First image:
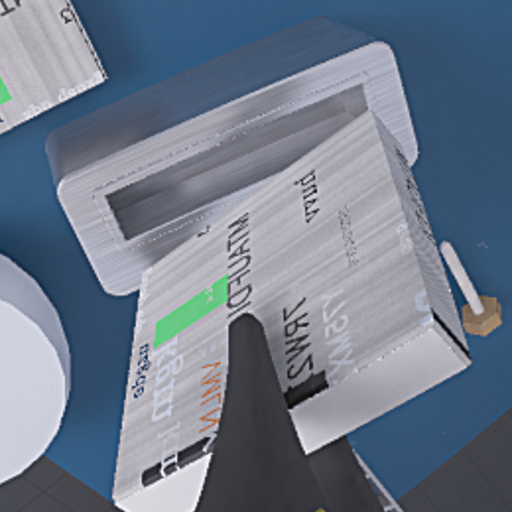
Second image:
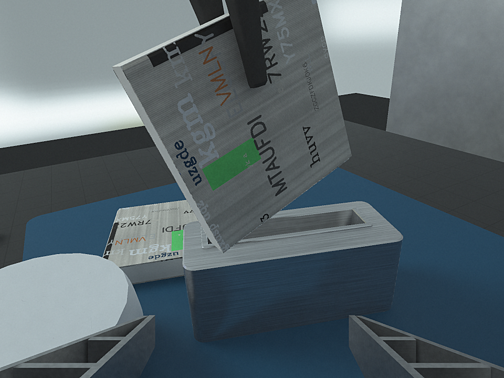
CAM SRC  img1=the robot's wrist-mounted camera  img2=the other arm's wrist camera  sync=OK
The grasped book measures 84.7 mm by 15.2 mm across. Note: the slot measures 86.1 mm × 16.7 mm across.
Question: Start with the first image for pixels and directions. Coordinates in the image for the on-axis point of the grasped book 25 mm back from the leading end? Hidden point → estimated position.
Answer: (270, 262)
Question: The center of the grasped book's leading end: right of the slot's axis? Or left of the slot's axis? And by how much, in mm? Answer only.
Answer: 0.5 mm right
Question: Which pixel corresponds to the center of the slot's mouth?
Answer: (245, 161)
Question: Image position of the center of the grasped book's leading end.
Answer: (266, 209)
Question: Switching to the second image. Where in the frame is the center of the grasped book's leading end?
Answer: (284, 197)
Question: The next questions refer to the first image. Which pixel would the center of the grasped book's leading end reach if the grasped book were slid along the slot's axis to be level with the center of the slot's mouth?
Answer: (245, 184)
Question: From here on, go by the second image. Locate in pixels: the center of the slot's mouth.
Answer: (285, 224)
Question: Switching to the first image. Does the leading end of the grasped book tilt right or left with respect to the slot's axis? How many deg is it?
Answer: 15.3° right
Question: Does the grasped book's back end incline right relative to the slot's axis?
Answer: no
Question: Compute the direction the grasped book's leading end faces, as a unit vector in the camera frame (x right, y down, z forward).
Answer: [0.08, -0.66, 0.75]
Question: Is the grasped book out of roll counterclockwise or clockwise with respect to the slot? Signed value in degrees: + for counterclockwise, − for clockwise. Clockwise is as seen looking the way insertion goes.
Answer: 23.2
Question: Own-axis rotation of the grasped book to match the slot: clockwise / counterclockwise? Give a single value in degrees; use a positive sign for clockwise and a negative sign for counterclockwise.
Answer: 23.2
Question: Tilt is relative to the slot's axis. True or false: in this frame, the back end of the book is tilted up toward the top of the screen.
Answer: False
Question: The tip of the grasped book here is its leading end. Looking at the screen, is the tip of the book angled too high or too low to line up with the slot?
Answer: Too high
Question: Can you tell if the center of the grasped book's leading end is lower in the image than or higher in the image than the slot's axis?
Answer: lower
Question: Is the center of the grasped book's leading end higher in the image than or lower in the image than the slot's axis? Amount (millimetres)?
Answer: 7.4 mm lower
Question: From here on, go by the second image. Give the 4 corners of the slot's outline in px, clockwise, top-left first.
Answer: (206, 227), (352, 208), (365, 222), (207, 243)
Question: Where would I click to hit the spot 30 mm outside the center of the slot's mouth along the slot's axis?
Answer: (285, 174)
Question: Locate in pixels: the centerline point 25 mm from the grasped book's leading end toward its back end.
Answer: (268, 155)
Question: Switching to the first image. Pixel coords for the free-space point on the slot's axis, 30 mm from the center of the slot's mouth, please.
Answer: (277, 198)
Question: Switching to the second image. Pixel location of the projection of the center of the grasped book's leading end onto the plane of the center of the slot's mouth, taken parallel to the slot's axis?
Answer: (284, 232)
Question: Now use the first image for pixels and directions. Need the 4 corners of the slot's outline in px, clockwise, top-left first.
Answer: (105, 196), (362, 84), (375, 131), (126, 241)
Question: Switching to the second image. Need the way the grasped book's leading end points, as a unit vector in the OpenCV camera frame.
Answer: [0.34, 0.79, 0.51]
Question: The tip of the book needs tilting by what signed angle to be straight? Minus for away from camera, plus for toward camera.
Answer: +9.3°
